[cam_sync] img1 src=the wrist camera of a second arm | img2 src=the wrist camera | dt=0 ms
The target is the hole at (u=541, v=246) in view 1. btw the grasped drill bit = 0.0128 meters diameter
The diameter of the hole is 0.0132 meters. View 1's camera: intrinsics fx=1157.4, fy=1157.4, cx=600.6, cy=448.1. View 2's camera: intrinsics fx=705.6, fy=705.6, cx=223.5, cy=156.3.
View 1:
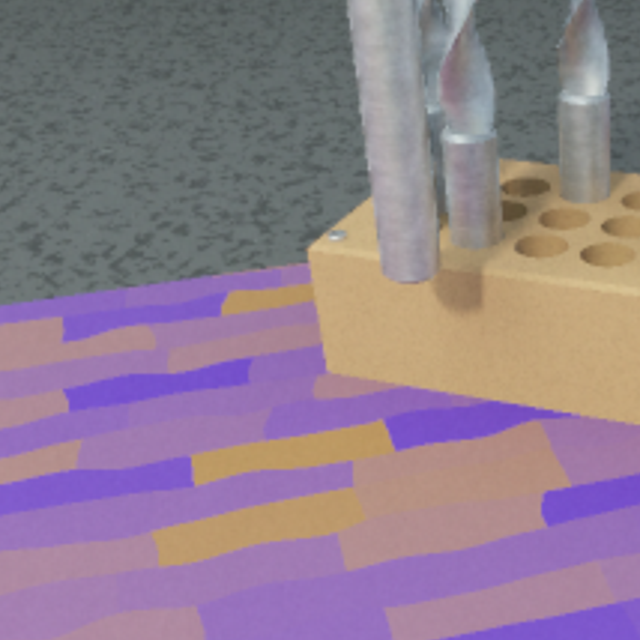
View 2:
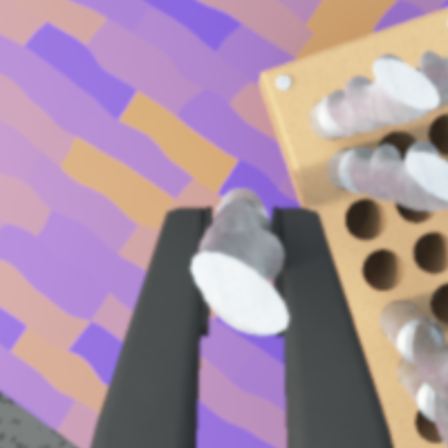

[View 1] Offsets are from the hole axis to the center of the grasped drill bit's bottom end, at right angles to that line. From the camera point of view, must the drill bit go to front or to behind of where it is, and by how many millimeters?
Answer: To behind, 25 mm

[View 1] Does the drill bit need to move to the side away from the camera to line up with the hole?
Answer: Yes

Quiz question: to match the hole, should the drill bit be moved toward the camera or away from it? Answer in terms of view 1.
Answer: Away from it

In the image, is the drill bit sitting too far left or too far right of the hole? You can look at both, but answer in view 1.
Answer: Left

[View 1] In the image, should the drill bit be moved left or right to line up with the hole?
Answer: Right
